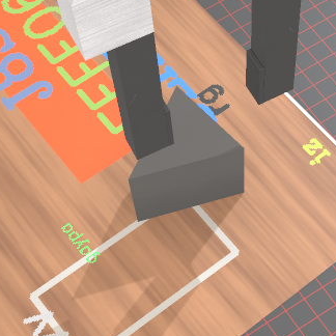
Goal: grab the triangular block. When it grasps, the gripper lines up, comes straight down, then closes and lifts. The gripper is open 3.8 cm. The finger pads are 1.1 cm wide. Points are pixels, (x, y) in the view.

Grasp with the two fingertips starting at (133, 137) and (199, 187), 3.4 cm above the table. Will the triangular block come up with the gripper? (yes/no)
yes
